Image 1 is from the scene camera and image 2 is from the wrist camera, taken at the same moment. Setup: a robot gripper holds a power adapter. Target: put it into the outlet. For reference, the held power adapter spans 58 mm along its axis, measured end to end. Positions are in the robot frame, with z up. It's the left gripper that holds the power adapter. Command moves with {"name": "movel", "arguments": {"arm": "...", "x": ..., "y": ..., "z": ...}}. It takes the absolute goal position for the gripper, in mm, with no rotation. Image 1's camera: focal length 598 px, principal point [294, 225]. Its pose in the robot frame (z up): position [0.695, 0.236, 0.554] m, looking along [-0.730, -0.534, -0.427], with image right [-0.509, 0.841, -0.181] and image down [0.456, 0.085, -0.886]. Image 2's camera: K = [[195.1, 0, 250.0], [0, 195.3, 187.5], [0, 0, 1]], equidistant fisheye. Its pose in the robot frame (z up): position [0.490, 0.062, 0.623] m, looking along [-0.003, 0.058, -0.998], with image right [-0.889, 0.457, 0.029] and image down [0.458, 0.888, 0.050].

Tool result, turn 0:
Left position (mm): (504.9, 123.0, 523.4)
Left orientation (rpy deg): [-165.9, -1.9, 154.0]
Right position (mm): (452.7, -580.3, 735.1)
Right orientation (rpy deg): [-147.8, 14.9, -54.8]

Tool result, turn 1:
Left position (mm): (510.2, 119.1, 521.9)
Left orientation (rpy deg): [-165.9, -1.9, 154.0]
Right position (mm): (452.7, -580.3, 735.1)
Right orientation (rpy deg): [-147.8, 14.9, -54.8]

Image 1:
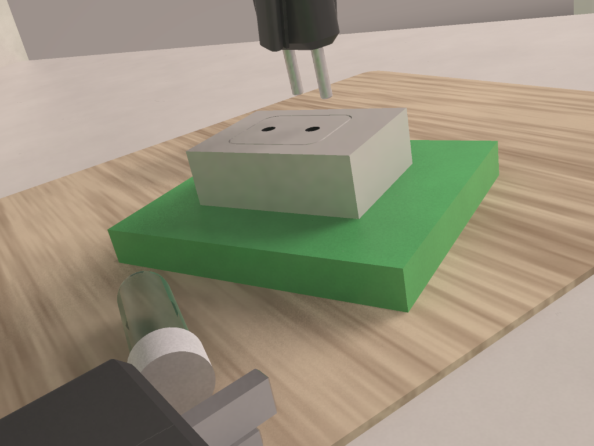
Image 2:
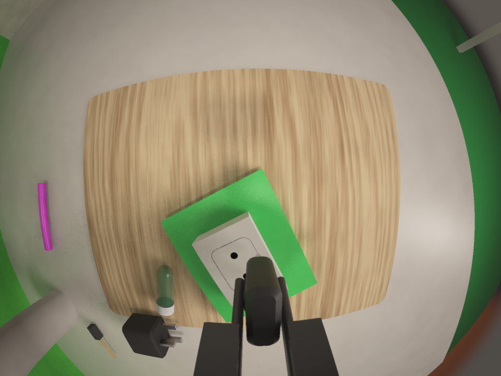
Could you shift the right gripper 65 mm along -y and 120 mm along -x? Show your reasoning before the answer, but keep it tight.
Now at (452.7, -580.3, 735.1)
Move by (-120.0, -65.0, 0.0)
x: 452.7 - 120.0 = 332.7
y: -580.3 - 65.0 = -645.3
z: 735.1 + 0.0 = 735.1
So: {"name": "movel", "arguments": {"arm": "right", "x": 332.7, "y": -645.3, "z": 735.1}}
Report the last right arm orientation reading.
[-147.8, 14.9, -54.8]
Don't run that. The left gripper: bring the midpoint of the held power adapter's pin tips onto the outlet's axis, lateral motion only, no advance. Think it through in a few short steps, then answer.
Now at (510.2, 119.1, 521.9)
Move by (11.9, -4.3, 0.0)
x: 510.2 + 11.9 = 522.1
y: 119.1 - 4.3 = 114.8
z: 521.9 + 0.0 = 521.9
So: {"name": "movel", "arguments": {"arm": "left", "x": 522.1, "y": 114.8, "z": 521.9}}
